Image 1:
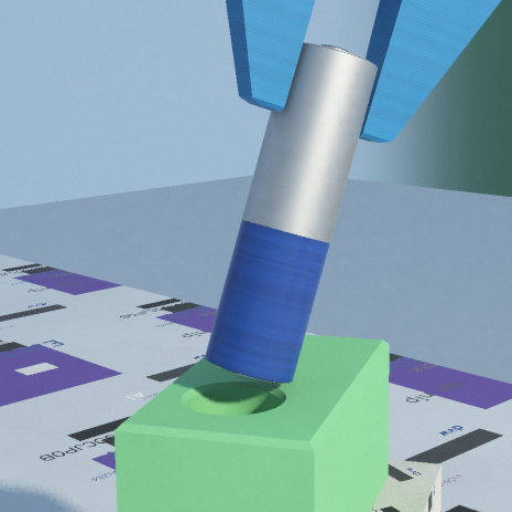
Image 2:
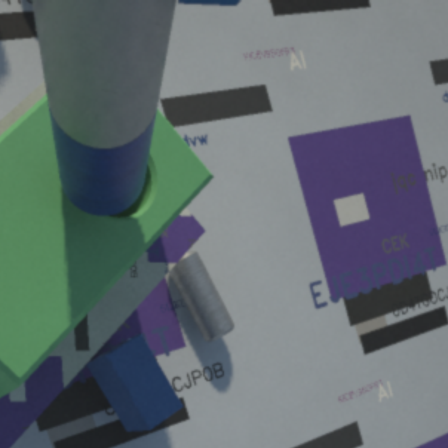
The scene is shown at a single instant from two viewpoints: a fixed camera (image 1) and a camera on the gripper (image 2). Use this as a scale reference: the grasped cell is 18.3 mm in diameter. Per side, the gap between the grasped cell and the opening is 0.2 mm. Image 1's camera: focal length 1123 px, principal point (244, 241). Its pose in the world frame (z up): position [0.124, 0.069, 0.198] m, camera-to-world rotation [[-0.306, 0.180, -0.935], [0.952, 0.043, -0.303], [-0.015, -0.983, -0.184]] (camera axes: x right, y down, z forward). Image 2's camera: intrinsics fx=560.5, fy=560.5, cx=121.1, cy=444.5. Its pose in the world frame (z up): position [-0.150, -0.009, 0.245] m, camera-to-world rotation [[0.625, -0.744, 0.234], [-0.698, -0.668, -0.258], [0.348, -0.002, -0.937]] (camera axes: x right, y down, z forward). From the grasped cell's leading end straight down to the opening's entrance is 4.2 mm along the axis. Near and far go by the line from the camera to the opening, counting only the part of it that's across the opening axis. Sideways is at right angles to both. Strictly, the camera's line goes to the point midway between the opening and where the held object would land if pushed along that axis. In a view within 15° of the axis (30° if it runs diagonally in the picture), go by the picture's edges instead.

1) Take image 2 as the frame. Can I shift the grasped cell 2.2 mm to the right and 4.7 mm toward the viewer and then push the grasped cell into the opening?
No. That move goes the wrong way. Swing the grasped cell's tail end 14° to the right and 11° away from the viewer, pivoting on its tip. Move the grasped cell 2.2 mm to the right and 4.7 mm away from the viewer. Then slide it straight in.
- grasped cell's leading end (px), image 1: (248, 370)
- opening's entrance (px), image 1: (233, 397)
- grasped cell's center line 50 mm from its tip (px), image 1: (313, 128)
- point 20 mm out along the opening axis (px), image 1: (231, 298)
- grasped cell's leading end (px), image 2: (102, 173)
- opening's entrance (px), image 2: (115, 173)
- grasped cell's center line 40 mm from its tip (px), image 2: (103, 44)
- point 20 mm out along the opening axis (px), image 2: (150, 125)
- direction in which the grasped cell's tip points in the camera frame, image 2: [-0.04, -0.02, 1.00]
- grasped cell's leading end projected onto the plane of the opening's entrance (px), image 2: (96, 182)
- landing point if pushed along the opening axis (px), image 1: (248, 390)
